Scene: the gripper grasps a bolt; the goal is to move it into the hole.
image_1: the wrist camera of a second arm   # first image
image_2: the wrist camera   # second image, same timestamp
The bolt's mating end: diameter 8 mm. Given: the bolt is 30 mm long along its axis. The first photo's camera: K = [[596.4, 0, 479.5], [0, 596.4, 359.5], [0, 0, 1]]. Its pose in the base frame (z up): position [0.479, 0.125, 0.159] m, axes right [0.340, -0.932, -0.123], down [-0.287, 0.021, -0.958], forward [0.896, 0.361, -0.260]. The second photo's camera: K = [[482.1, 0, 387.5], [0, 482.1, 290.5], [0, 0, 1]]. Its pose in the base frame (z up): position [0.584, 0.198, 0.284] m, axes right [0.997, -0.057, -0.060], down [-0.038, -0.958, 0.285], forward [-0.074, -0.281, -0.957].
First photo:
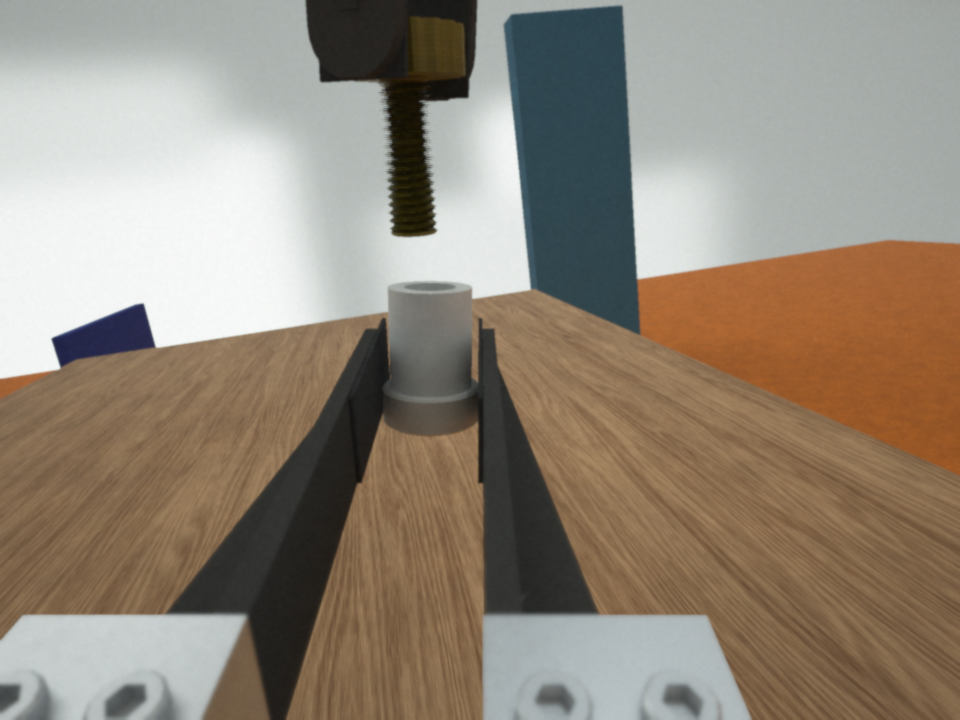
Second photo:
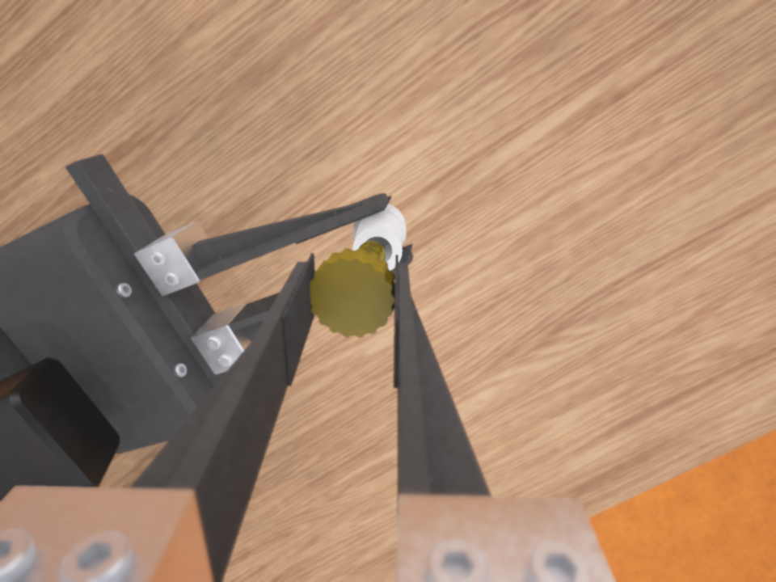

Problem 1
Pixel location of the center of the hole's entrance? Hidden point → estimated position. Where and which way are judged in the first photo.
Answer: (430, 286)
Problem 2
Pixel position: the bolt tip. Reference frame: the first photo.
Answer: (414, 233)
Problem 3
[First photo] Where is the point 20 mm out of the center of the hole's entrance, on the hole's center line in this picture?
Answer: (428, 163)
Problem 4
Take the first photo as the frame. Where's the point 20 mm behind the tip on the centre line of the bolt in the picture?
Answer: (404, 102)
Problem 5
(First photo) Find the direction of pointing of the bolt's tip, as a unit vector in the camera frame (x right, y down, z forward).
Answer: [0.03, 0.93, 0.36]
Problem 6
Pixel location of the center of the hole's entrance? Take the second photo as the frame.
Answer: (377, 250)
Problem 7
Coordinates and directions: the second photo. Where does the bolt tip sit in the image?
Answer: (371, 253)
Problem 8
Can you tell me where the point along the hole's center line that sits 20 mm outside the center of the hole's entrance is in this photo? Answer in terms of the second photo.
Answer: (374, 276)
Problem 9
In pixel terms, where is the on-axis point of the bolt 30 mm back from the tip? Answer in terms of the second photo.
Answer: (350, 298)
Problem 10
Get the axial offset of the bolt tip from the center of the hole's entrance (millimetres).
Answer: 8.9 mm
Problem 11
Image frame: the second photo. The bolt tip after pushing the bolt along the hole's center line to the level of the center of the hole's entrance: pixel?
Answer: (373, 243)
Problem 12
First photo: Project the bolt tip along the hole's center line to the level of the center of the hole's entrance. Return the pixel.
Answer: (415, 286)
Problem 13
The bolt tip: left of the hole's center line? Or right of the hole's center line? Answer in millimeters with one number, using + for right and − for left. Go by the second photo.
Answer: -1.5
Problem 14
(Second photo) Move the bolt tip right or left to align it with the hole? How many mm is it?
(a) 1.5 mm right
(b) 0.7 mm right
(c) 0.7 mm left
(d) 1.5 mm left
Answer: a
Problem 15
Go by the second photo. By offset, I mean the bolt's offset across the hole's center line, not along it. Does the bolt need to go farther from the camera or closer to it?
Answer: Farther from the camera, by 2.1 mm.
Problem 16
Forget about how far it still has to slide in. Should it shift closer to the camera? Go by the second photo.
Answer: No
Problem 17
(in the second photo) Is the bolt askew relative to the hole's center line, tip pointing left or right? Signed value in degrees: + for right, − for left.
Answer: 6
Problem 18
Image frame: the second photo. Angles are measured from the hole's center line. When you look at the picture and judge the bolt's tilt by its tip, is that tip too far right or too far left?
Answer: The tip is too far right.
